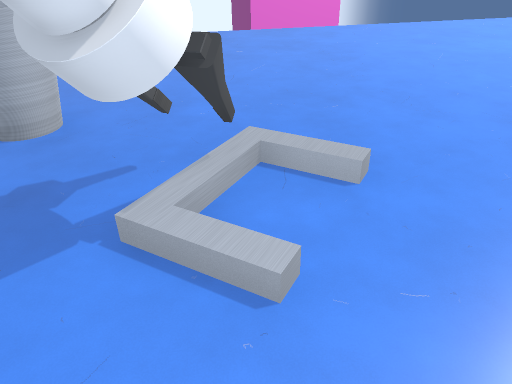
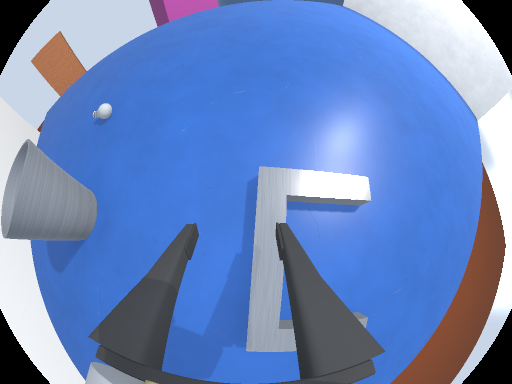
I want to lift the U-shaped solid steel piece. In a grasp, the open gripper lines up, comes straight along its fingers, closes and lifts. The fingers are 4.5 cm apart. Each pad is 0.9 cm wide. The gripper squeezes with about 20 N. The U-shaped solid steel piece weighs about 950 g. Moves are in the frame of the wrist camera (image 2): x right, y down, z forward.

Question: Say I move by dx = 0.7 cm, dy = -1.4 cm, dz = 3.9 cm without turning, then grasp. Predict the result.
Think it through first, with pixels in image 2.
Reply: Open fingertips: [222, 201] and [279, 200]
Their height above the table: 1.2 cm
Way in: a finger hits the U-shaped solid steel piece at [282, 213].
Answer: A finger hits the U-shaped solid steel piece on the way in.
